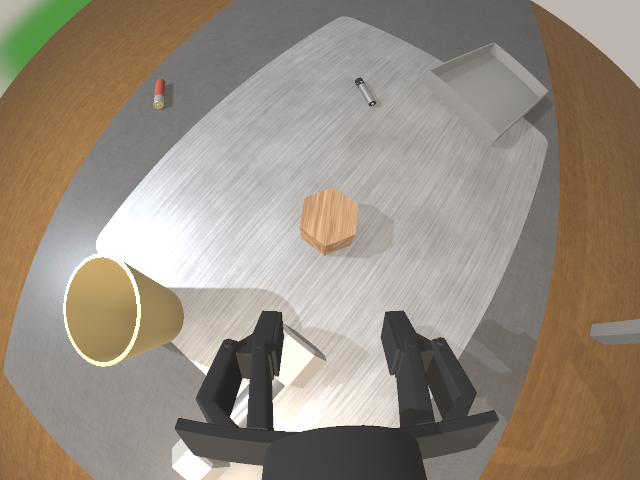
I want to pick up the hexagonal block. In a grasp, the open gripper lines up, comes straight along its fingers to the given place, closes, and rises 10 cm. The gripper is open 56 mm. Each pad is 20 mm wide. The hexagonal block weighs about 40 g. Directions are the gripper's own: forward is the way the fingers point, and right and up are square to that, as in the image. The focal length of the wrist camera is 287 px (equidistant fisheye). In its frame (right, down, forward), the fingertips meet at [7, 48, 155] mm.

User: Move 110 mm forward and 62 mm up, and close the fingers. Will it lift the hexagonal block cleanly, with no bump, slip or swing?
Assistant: No.

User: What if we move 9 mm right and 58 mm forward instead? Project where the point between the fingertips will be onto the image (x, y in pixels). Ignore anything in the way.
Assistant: [342, 272]

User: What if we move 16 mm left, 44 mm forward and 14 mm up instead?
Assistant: [306, 264]

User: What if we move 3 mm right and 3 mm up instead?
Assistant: [338, 320]

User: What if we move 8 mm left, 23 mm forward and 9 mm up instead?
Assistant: [319, 289]
